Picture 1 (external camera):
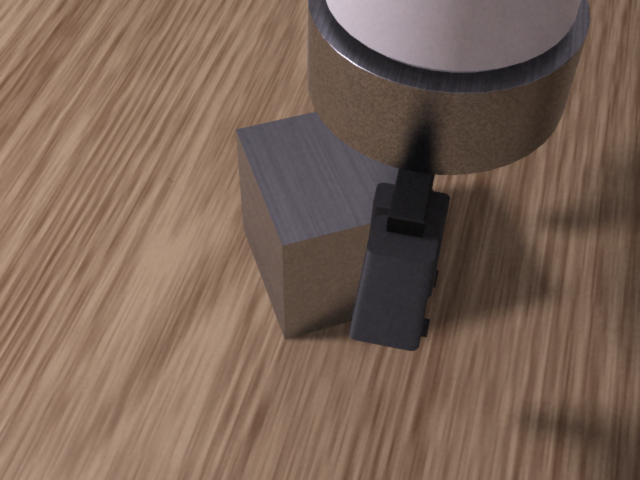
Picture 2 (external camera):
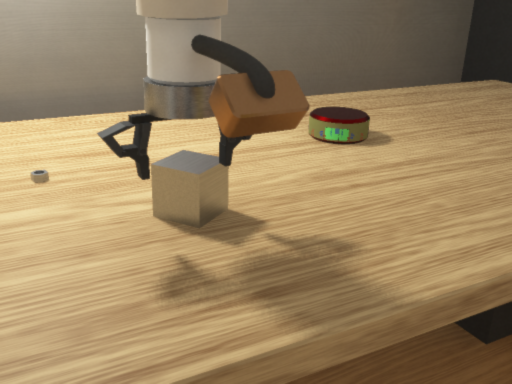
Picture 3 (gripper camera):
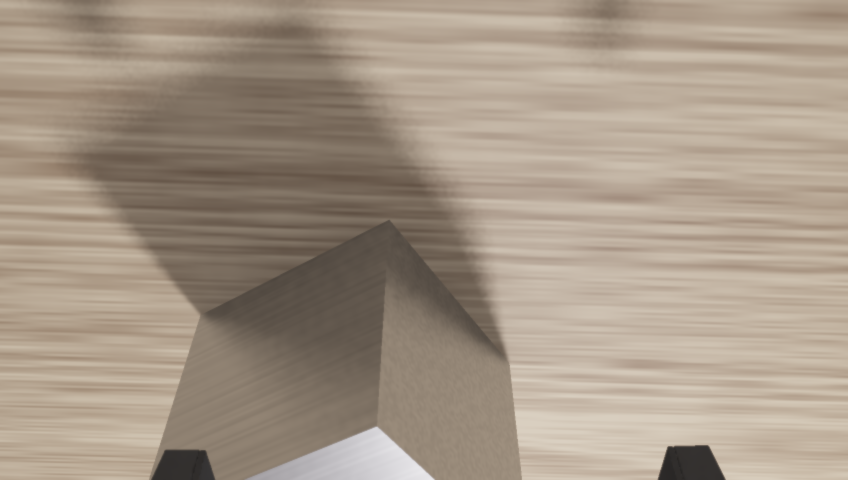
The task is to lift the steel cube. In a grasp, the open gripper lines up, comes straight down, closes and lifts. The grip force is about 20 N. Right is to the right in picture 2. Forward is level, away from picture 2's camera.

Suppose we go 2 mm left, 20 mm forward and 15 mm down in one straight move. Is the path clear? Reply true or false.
false
